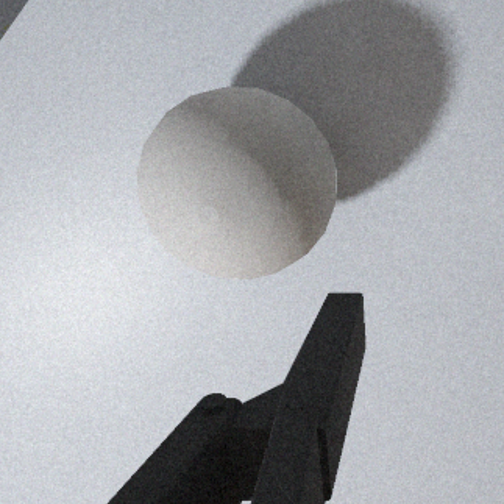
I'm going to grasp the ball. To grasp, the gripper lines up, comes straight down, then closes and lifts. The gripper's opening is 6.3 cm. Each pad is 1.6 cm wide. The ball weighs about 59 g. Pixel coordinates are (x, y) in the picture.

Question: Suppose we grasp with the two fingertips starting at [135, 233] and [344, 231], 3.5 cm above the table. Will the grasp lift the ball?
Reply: Yes.
